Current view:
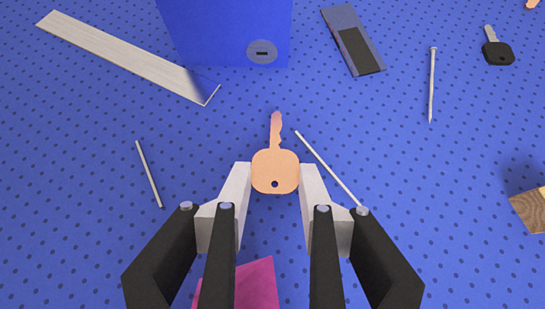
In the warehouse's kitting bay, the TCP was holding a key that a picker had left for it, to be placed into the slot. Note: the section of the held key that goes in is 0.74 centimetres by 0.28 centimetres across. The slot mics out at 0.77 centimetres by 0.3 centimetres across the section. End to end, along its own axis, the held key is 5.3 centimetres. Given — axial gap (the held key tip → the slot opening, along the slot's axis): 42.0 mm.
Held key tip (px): (277, 112)
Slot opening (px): (261, 53)
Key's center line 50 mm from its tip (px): (274, 188)
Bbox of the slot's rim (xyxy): [256, 51, 267, 55]
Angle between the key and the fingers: 42°
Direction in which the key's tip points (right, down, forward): [0.04, -0.89, 0.46]
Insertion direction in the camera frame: [0.03, -0.91, 0.41]
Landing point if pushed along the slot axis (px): (278, 60)
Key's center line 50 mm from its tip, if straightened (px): (275, 190)
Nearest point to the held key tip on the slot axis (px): (258, 106)
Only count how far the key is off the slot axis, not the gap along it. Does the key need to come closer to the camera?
Yes.
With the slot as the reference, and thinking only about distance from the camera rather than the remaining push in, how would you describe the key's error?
Further from the camera than the target
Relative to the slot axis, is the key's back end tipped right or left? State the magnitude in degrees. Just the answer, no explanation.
Left, 1°
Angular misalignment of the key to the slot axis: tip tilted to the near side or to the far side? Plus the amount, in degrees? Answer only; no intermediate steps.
Far side, 3°
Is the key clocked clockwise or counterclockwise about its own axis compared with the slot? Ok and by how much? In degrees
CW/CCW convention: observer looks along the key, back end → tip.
Can't tell exactly from this view: probably between 13° clockwise and 17° counterclockwise. I'd look again from closer, or from another side.
